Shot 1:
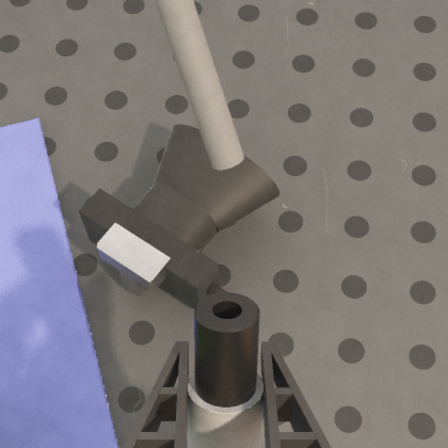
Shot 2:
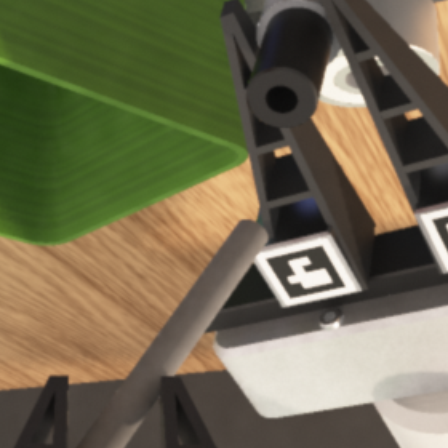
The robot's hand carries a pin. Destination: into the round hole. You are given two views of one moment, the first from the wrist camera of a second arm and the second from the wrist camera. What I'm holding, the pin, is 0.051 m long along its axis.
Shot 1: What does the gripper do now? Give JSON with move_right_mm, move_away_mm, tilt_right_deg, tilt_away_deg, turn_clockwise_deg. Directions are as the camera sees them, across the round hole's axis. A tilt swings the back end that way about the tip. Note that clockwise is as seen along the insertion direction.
{"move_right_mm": 0.3, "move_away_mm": 2.3, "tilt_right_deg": 18, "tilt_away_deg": -2, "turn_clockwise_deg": 0}
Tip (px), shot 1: (228, 161)
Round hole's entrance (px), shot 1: (227, 310)
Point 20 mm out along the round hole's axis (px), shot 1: (229, 210)
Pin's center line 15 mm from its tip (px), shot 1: (196, 67)
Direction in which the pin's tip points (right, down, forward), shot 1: [0.30, 0.78, 0.54]
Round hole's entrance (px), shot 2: (281, 99)
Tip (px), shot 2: (252, 232)
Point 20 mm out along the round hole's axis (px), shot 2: (259, 177)
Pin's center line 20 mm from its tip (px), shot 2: (184, 327)
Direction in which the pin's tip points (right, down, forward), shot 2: [0.52, -0.72, 0.47]
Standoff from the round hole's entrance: 30 mm
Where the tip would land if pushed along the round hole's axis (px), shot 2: (285, 111)
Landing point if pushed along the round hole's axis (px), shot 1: (225, 317)

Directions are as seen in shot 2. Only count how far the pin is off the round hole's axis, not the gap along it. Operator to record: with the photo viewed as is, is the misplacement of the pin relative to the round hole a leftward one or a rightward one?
Rightward

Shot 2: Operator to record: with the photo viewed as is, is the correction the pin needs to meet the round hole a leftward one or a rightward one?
Leftward
